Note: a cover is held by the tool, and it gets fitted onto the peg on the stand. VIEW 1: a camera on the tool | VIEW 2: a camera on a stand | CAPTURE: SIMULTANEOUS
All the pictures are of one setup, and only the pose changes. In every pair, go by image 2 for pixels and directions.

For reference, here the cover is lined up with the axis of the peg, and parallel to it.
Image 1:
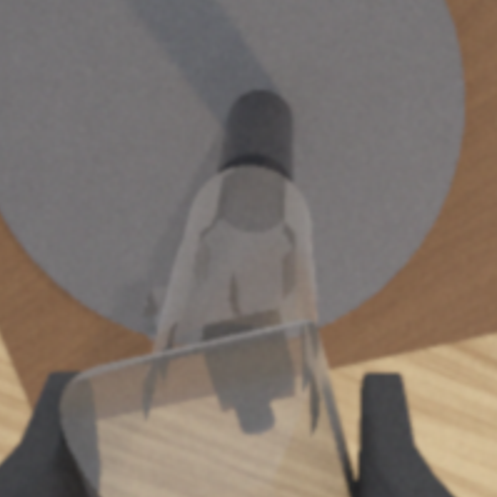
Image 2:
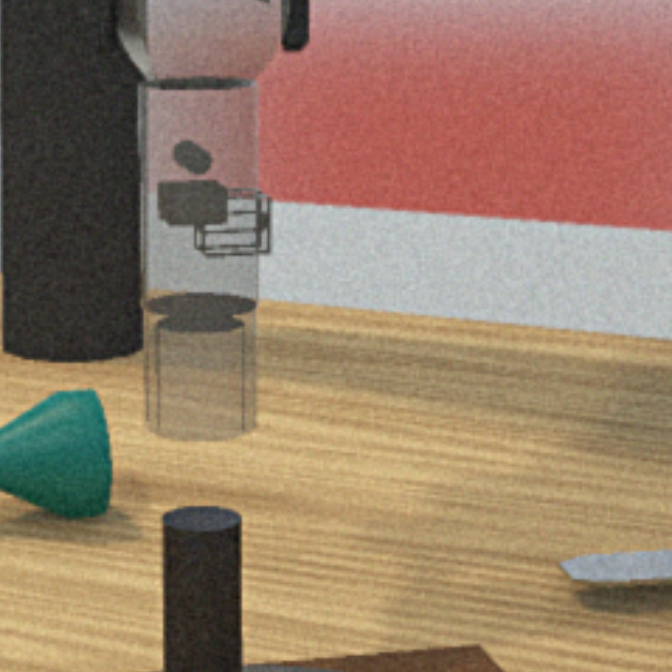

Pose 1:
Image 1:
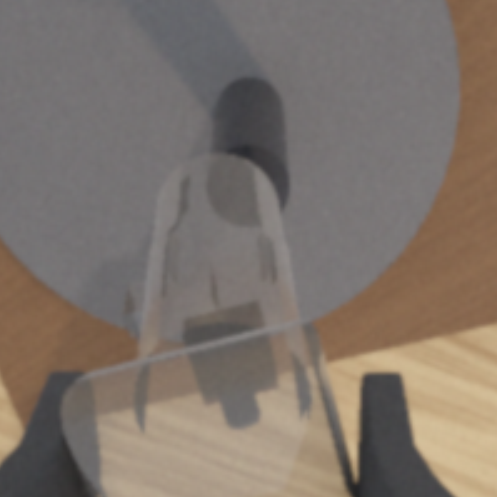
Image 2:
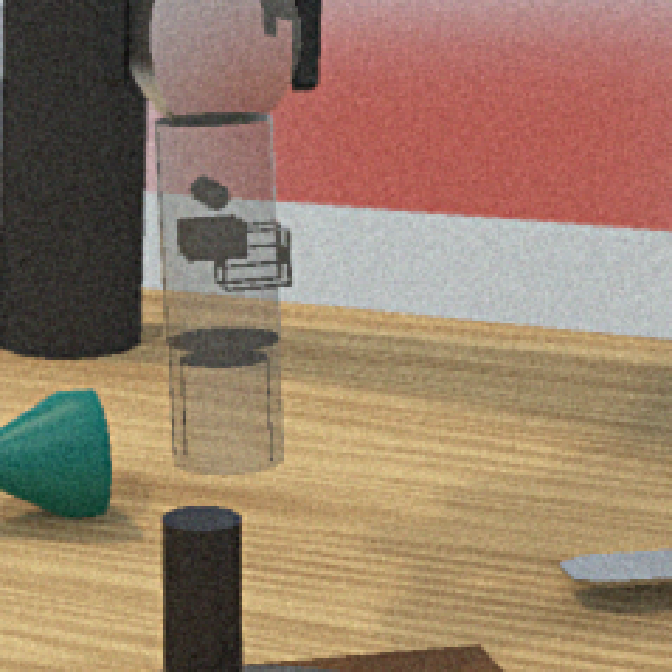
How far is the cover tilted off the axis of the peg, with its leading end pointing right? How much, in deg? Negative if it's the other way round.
+2
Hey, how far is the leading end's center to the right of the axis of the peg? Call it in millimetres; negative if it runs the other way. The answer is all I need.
+5.5
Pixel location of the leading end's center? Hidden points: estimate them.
(228, 460)
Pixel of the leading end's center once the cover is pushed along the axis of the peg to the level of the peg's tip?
(229, 516)
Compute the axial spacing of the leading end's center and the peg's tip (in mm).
11.7 mm
